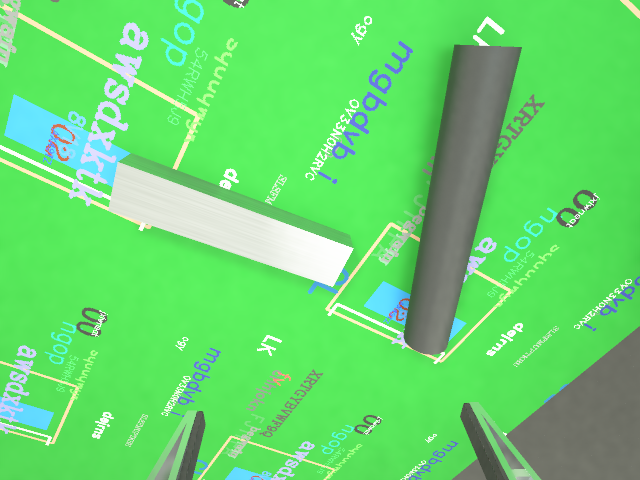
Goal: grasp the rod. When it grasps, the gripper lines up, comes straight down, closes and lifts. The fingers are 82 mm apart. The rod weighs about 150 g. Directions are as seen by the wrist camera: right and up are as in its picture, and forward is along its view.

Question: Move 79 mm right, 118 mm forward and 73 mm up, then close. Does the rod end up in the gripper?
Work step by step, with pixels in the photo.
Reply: Open fingertips: (388, 211) and (516, 210)
Their height above the table: 17 mm
Way in: clear.
The fingers overlap it by 16 mm from their tips.
Width at the pads: 32 mm
Once gripped, the pads press on it about 5° from head-on.
Weight: about 150 g
Center of mass: (450, 220), 7 mm horizontally from the middle of where it's gripped
The pads can hold that.
Answer: Yes.
